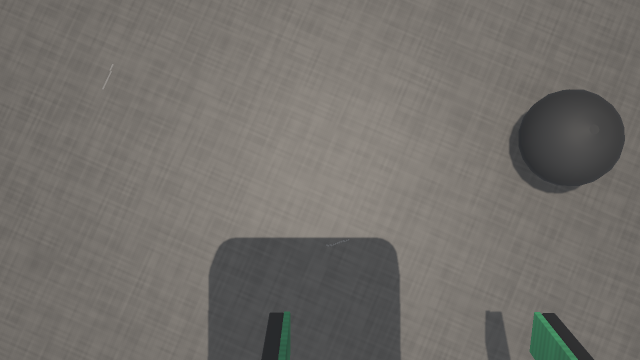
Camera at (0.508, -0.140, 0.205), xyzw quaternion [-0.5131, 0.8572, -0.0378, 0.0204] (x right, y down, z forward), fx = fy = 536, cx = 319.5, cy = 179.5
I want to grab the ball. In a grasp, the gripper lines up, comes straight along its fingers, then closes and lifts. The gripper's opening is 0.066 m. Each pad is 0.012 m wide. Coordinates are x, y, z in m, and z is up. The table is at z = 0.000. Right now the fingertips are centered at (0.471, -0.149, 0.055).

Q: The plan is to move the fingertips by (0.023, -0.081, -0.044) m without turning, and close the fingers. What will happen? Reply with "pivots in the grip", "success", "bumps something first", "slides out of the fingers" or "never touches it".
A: success

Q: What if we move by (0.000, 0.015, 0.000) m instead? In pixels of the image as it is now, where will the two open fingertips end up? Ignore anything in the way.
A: (242, 357) and (483, 358)

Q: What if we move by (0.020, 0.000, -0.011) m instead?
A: (261, 264) and (483, 264)

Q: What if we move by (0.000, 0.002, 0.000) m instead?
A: (284, 334) and (525, 334)

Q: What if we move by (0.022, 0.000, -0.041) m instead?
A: (267, 252) and (453, 252)

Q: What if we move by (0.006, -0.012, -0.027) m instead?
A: (318, 278) and (520, 279)

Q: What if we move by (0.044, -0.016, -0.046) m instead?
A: (277, 177) and (457, 178)
